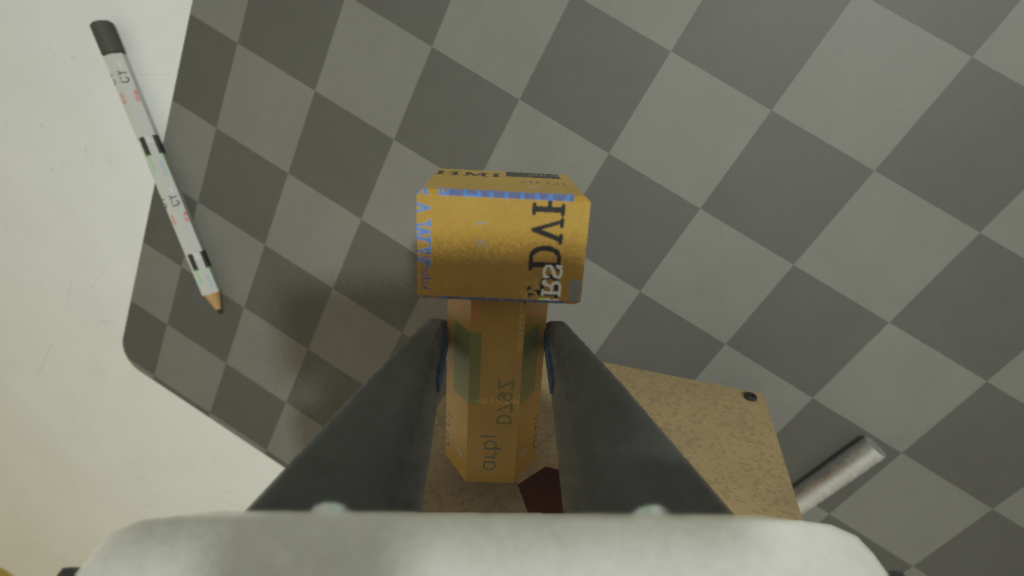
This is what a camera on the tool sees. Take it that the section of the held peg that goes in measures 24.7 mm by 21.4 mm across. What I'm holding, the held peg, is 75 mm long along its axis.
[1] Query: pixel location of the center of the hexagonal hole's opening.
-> (560, 492)
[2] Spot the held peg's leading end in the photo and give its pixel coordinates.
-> (490, 455)
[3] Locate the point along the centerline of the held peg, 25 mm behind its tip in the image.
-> (494, 375)
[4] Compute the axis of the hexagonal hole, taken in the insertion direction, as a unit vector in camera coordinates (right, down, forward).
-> [-0.08, 0.93, 0.36]
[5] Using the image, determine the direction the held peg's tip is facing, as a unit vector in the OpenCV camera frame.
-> [-0.05, 0.94, 0.33]
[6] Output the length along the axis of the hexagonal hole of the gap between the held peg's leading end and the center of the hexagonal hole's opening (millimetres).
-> 8.1
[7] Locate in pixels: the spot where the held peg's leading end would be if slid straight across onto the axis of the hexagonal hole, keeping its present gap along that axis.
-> (563, 468)
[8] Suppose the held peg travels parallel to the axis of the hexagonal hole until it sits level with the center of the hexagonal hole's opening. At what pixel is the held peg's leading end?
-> (488, 479)
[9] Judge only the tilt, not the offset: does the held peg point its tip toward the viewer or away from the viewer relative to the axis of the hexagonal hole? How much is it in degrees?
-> 2° toward
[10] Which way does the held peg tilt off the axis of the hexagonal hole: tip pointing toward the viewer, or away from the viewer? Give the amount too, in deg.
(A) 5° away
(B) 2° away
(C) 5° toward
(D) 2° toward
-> D
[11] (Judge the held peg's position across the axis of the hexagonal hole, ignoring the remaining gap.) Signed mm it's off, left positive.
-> 20.0 mm
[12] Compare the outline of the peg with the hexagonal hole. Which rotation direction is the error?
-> Counterclockwise
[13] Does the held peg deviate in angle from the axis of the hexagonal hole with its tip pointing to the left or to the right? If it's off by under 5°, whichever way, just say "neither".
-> neither
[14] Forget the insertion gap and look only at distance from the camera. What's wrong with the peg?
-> Too far from the camera.
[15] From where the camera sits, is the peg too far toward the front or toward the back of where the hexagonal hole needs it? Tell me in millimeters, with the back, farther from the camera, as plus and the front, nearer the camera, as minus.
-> +1.4 mm
